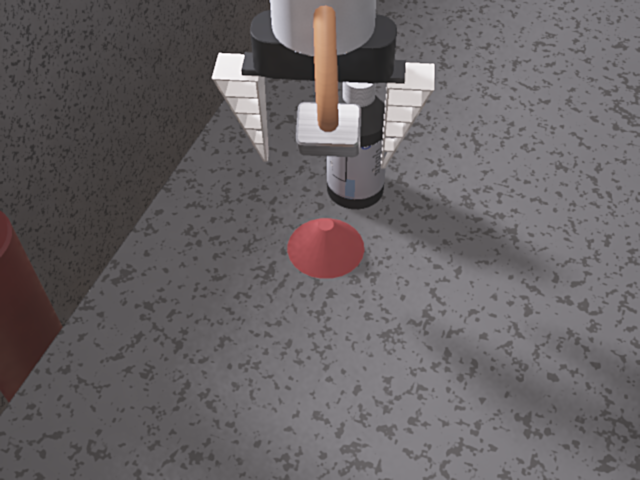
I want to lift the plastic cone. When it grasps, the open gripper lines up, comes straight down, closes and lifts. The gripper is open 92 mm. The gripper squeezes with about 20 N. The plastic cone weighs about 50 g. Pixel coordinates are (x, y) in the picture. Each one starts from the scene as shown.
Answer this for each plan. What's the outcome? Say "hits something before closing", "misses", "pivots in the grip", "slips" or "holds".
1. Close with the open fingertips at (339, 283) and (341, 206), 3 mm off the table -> hits something before closing
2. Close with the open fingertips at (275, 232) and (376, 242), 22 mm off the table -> slips
